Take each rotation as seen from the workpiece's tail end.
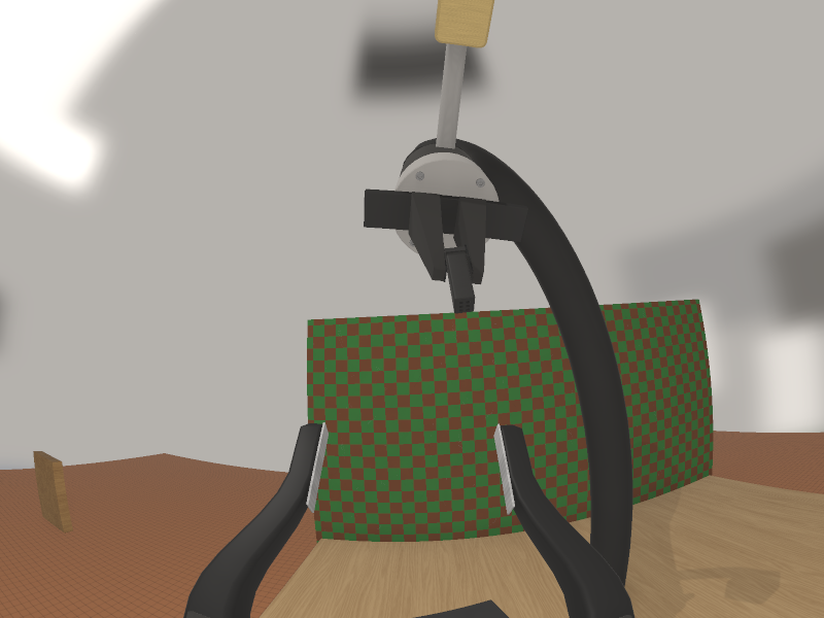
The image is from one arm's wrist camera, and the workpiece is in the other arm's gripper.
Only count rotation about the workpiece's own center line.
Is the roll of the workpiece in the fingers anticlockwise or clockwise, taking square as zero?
clockwise
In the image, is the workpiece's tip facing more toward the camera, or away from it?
toward
